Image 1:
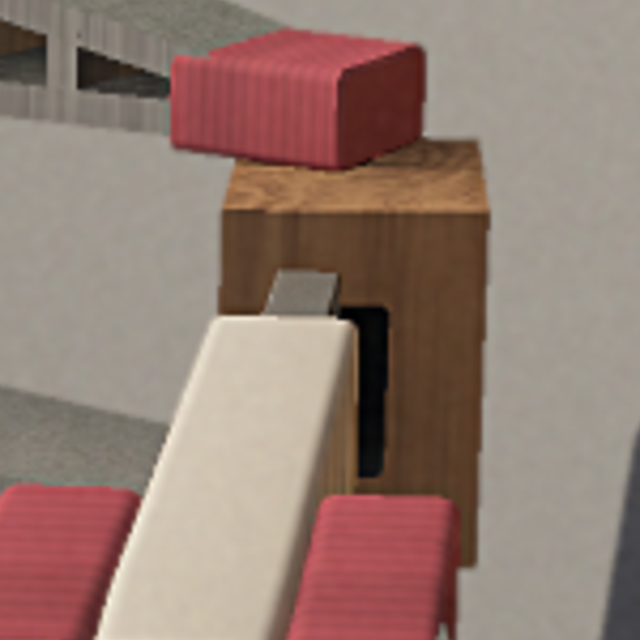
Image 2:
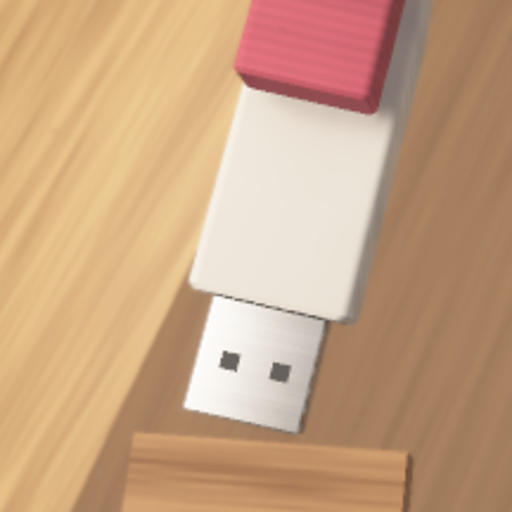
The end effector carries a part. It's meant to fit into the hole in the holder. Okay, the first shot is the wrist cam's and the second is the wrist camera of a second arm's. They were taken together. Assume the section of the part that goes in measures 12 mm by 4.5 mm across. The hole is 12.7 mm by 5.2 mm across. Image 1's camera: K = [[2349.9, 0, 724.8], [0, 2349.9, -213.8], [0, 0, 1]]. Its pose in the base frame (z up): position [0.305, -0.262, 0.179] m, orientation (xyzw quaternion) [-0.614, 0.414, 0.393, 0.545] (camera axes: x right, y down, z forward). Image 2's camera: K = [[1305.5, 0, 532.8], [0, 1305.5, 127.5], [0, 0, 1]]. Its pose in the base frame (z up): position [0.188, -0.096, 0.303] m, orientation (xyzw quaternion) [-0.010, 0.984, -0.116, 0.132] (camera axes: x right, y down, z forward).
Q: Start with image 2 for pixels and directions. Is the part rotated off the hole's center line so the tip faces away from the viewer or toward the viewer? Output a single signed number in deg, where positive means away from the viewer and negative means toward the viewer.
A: 6
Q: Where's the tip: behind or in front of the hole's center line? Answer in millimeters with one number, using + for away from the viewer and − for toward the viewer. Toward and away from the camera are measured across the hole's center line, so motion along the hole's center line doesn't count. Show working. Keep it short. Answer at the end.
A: Image 2: tip at (244, 422), hole at (283, 446)
Image 1: tip at (307, 348), hole at (350, 391)
Let g be the gap along the axis, d the offset away from image 2's camera, and s the offset to the right in image 2
s ≈ -4.3 mm
In image 2 it looks 2.1 mm out along the axis: 1.0 g - 0.04 d = 2.1
In image 1 it looks -3.2 mm across the axis (right is positive): 0.99 d + 0.17 s = -3.2
Solving: g = 2.0 mm, d = -2.5 mm
=> -2.5
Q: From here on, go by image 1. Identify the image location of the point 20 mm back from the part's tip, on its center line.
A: (265, 494)
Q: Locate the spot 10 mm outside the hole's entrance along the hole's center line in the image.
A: (347, 441)
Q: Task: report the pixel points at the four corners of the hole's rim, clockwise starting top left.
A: (316, 305), (390, 305), (384, 477), (311, 477)
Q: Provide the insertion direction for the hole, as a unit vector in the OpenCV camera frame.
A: [-0.14, -0.08, 0.99]
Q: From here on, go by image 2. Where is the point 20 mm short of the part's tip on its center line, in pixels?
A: (293, 233)
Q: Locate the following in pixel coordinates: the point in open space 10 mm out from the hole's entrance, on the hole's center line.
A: (294, 350)
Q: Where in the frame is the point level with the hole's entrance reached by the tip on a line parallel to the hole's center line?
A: (241, 442)
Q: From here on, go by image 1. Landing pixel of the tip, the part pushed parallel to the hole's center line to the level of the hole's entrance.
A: (308, 339)
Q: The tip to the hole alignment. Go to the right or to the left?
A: Right
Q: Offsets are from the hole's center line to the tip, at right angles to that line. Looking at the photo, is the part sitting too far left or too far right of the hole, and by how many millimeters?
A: Too far left, 3.3 mm
